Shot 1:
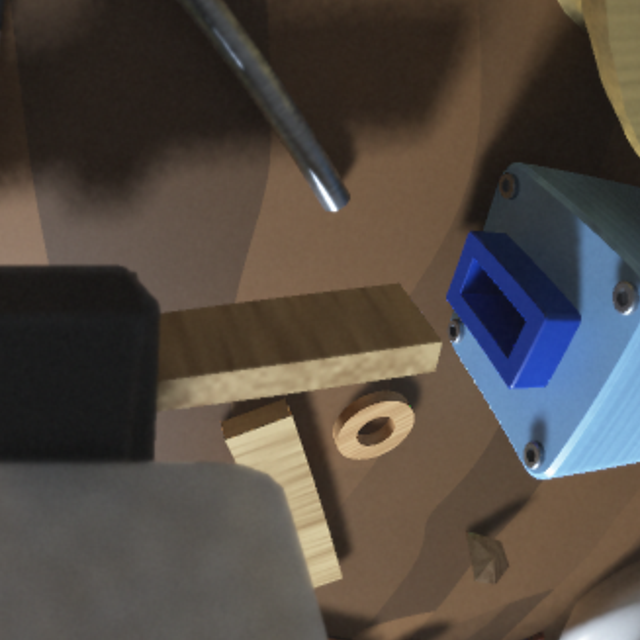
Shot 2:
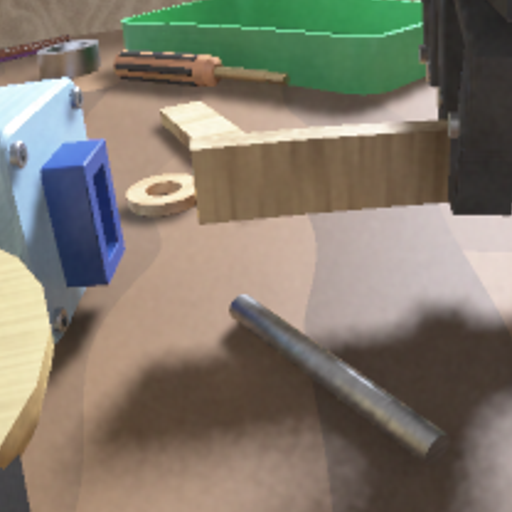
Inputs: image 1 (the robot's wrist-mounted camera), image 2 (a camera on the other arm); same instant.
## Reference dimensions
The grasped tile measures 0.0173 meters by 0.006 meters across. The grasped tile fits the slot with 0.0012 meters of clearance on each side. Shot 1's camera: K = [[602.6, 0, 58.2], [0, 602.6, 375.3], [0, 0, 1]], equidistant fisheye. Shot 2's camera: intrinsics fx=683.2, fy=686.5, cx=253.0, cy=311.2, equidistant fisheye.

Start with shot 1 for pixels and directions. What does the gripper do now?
Tilt the grasped tile's rear end 6 degrees up in the image and 6 degrees closer to the camera, pivoting on its tip. Roll it 3 degrees clockwise, as seen from its rear end. Shift the grasped tile 3 mm up in the image and 4 mm farther from the camera. Then guide it straight in.
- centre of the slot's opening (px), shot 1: (490, 306)
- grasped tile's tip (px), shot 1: (417, 325)
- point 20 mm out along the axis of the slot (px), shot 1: (406, 304)
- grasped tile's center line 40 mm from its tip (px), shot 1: (192, 355)
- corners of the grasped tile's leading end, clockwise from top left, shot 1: (399, 283), (443, 341), (436, 371), (395, 310)
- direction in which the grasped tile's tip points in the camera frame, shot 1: [0.98, -0.13, -0.14]
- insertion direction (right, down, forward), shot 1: [1.00, -0.03, -0.03]
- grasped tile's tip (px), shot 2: (193, 182)
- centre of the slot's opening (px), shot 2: (106, 211)
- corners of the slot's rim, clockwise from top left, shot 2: (103, 162), (118, 242), (109, 260), (93, 177)
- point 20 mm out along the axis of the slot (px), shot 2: (195, 206)
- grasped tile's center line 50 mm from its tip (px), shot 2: (424, 162)
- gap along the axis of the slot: 20 mm
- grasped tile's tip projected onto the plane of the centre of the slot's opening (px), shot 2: (102, 188)
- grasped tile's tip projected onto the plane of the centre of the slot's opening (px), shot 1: (503, 325)
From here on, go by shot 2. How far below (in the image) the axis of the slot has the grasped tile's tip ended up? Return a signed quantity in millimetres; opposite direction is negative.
-5
